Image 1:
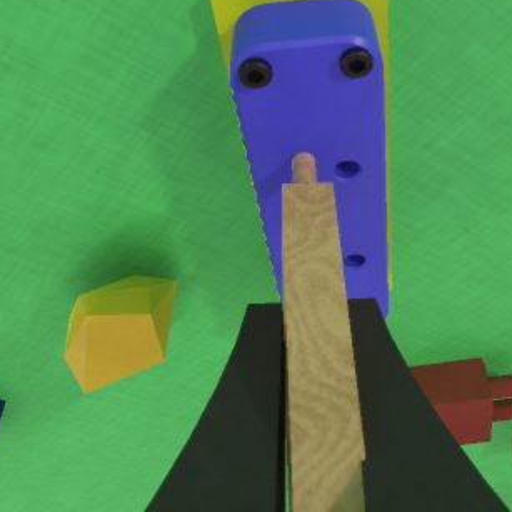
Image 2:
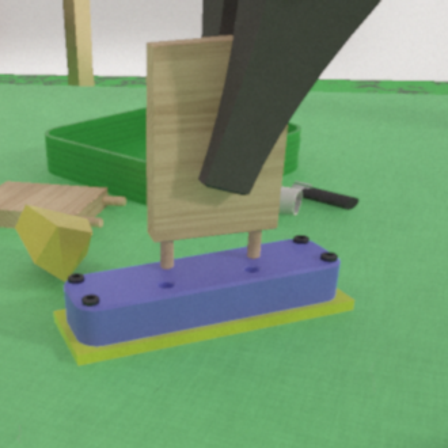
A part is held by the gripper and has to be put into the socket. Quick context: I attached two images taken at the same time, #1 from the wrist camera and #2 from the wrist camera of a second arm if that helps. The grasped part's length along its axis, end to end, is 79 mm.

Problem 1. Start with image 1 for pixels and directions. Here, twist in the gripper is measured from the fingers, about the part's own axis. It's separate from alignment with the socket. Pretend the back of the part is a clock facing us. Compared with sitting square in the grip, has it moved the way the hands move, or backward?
It has moved the way the hands move, 3°.

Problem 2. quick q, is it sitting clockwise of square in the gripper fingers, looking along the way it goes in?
yes

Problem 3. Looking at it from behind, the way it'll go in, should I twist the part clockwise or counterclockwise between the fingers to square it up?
counterclockwise

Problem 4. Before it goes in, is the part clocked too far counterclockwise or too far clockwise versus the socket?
clockwise

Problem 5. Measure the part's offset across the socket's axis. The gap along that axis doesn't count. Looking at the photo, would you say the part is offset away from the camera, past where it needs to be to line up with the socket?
No

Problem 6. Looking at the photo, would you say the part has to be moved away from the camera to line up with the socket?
Yes

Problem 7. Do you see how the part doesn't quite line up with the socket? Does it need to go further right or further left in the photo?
It needs to go further right.

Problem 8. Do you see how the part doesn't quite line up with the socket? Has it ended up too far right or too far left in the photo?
It's ended up too far left.
